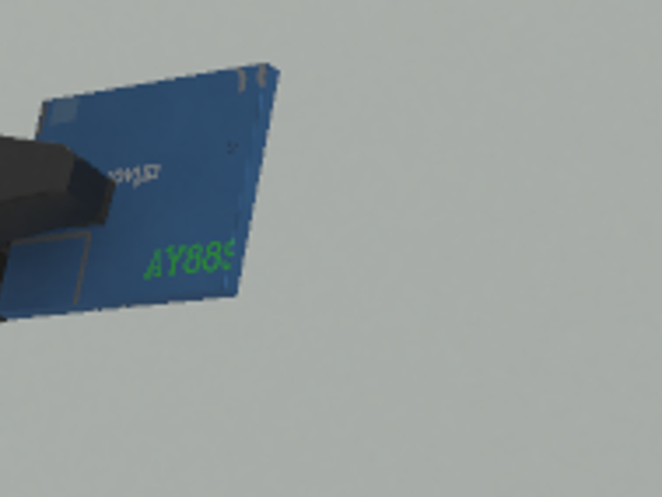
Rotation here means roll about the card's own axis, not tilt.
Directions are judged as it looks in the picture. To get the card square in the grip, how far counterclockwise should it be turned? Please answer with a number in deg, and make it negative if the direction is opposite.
-4
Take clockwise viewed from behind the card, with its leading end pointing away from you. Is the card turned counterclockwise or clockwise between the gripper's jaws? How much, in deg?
4° clockwise
